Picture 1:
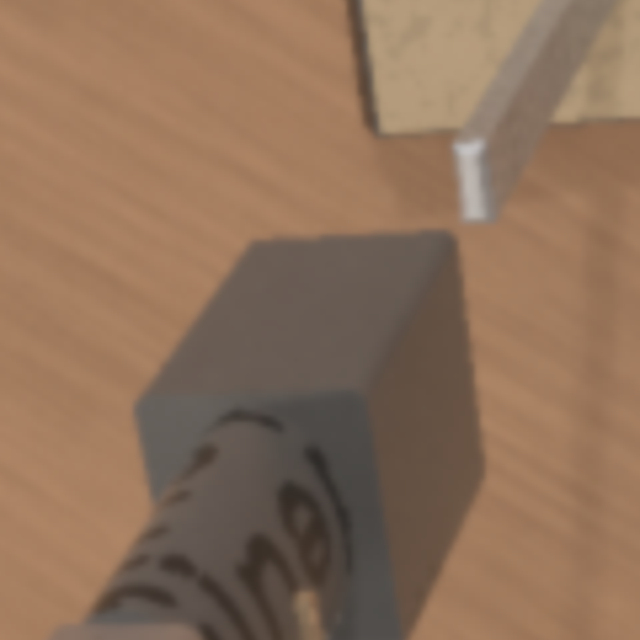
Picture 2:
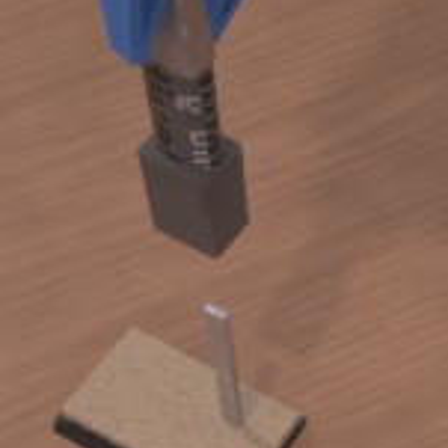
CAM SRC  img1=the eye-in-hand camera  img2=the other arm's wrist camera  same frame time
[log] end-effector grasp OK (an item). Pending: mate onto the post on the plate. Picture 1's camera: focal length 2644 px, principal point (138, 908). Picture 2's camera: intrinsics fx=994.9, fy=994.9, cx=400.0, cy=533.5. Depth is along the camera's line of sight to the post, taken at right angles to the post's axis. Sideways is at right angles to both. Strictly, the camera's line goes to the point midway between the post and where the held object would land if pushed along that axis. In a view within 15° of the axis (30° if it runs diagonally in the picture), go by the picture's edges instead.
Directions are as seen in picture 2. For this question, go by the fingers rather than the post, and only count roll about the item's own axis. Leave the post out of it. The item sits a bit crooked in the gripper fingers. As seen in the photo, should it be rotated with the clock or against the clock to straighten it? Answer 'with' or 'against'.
with
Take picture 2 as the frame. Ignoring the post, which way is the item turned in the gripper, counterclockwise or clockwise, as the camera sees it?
It's turned counterclockwise in the gripper.
